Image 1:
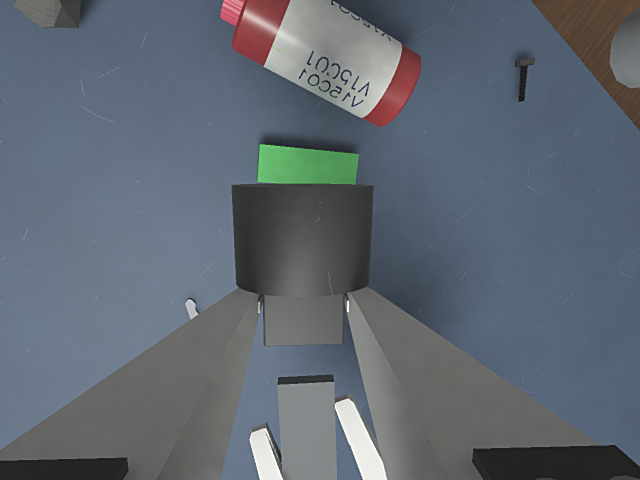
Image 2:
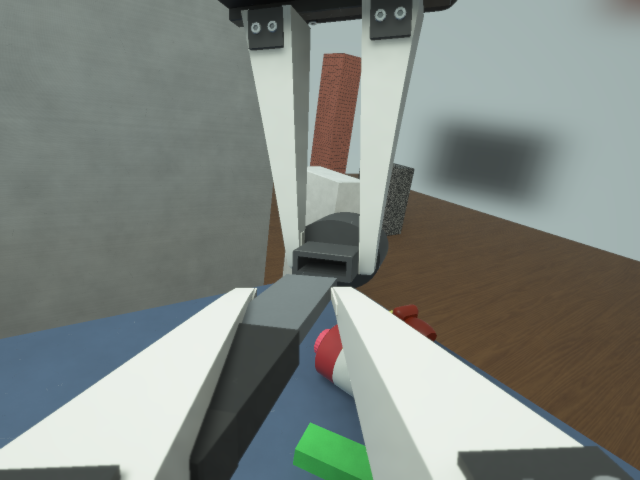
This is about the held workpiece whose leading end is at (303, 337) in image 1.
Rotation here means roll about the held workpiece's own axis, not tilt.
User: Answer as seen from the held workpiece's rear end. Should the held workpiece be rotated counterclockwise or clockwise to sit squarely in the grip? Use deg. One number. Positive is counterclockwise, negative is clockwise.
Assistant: -2
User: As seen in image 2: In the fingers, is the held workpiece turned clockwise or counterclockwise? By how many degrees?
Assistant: 2° clockwise
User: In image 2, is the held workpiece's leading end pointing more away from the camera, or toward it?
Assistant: Toward
